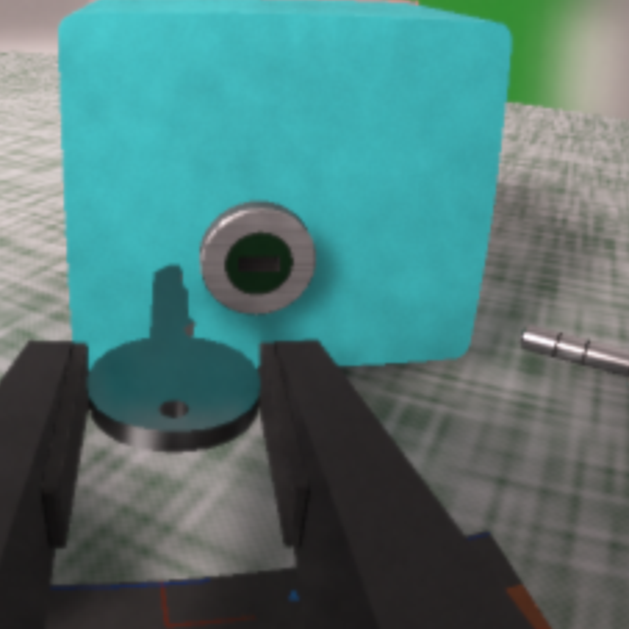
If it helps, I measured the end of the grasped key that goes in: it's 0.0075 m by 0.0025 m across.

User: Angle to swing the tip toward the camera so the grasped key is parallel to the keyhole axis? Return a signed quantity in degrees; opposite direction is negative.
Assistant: 0

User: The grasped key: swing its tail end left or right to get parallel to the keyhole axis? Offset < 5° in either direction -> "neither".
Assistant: neither

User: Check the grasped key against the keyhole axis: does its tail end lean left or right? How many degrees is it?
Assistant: 0°
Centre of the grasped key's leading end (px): [173, 271]
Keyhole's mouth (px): [259, 264]
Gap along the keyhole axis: 1.3 mm
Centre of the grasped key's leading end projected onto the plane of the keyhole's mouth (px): [173, 268]
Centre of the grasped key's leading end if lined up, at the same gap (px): [259, 266]
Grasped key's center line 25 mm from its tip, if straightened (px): [174, 337]
